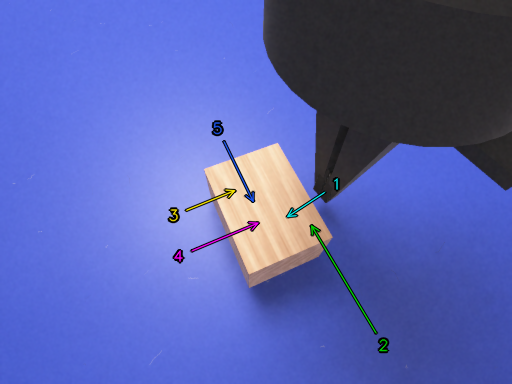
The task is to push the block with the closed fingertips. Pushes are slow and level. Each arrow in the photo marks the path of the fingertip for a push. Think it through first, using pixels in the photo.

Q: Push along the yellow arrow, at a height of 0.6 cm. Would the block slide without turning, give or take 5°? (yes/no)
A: Center of mass: (263, 214)
Path: (186, 210) to (234, 190)
Looking along the push, its line passes 2.7 cm left of the center of mass.
Pushing on the left turns it clockwise.
Answer: no
